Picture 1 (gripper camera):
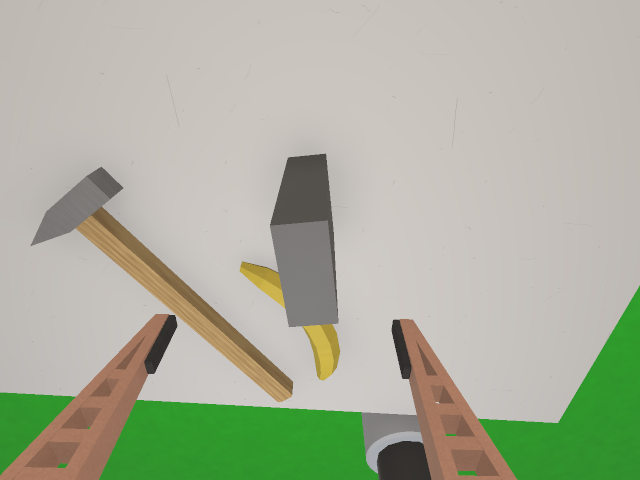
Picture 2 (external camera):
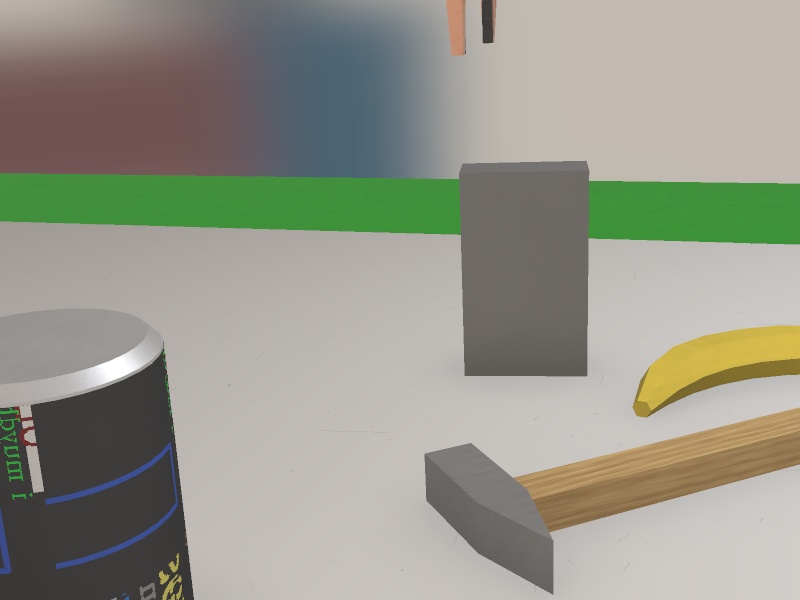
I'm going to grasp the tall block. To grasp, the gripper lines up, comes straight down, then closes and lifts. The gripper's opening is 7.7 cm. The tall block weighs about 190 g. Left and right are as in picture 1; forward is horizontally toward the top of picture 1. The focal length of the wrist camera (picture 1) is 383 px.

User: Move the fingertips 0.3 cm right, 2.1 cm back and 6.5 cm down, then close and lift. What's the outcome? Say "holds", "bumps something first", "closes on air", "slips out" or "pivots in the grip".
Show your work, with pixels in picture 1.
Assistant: Open fingertips: (229, 268) and (373, 271)
Their height above the table: 10.7 cm
Way in: clear.
The fingers overlap it by 0.4 cm from their tips.
Width at the pads: 2.8 cm
Once gripped, the pads press on it about 5° from head-on.
Weight: about 190 g
Center of mass: (309, 229), 0.3 cm horizontally from the middle of where it's gripped
The pads can hold that.
Answer: holds
